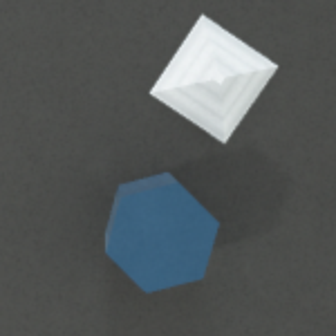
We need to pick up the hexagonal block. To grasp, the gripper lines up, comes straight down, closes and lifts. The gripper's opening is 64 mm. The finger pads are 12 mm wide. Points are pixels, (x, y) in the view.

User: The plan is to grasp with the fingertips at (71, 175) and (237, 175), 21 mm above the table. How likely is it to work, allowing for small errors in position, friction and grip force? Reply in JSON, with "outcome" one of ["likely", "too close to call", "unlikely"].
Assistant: {"outcome": "unlikely"}
